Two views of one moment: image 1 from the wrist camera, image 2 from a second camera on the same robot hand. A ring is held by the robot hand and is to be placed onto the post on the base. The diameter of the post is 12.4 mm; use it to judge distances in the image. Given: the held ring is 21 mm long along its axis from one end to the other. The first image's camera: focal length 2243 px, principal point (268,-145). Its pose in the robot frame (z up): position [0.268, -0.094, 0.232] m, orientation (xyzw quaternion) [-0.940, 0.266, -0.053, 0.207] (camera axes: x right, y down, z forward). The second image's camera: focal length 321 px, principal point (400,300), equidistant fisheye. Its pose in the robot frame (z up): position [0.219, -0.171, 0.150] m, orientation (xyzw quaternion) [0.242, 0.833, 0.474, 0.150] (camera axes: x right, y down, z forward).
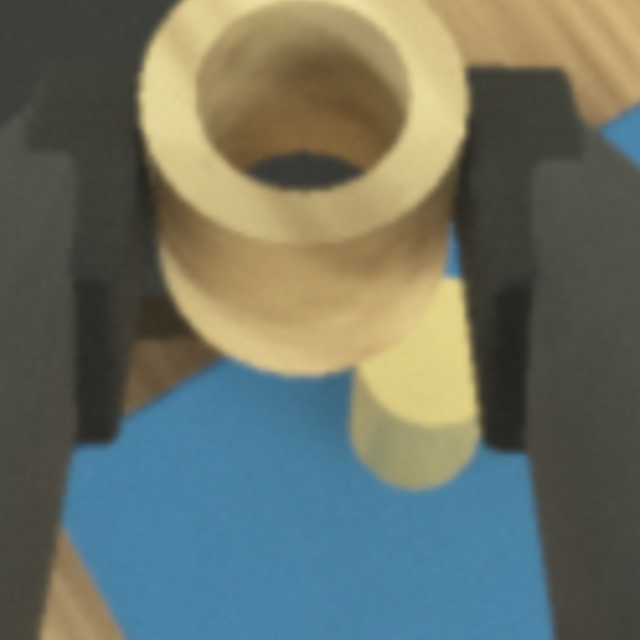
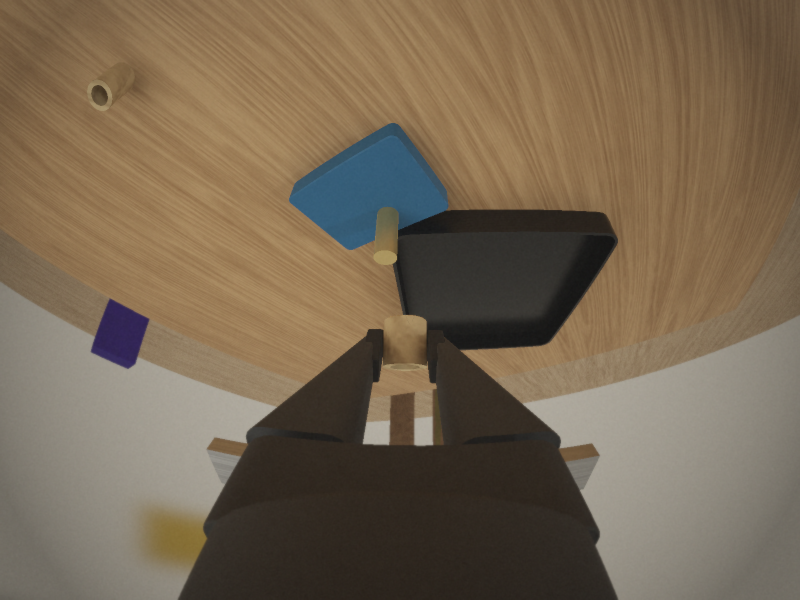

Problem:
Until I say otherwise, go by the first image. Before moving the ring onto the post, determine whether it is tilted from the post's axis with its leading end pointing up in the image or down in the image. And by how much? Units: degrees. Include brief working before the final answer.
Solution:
Leading end at (304,237)
20 mm back along its center line: (303,102)
If it were straight, that would be at (305,149)
The difference has a component of 48.1 px up in the image
At about 16.05 px/mm, that's 48.1 / 16.05 = 3.0 mm
Its tail end leans asin(3.0 / 20) = 9° that way, so its leading end points down in the image
Answer: Down, 9°
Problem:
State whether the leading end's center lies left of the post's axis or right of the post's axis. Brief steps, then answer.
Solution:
Leading end at (304,237), post at (433,349)
Gap along the axis ≈ 37.1 mm
Pushed straight on, it lands at (302,355)
Its miss has a component of 130.9 px left
Scale that way ≈ 12.12 px/mm
Offset = 130.9 / 12.12 = 10.8 mm
Answer: Left
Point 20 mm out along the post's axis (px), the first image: (448,290)
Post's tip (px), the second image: (385,257)
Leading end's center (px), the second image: (405,321)
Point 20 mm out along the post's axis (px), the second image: (383,290)
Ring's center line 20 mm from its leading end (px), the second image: (404,364)
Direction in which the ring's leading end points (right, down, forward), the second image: [0.01, -0.93, 0.37]
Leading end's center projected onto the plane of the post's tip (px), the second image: (406,257)
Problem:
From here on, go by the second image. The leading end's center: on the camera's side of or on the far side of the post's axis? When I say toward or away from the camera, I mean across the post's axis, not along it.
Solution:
Camera's side
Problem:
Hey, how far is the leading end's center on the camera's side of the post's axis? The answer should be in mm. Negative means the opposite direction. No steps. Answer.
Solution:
1.2
